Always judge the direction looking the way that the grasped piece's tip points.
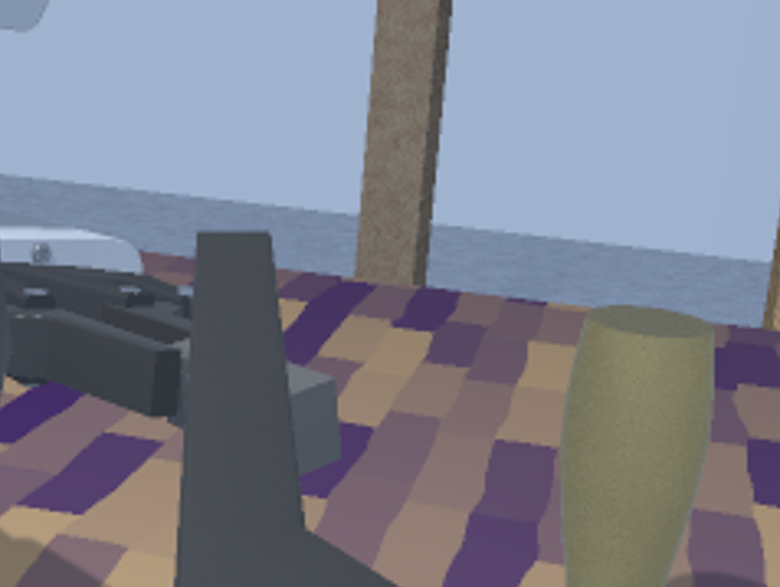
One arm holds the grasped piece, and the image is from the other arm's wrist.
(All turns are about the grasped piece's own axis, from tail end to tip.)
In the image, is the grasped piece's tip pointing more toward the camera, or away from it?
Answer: Toward
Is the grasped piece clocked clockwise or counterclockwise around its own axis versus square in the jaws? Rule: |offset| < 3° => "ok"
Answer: Clockwise
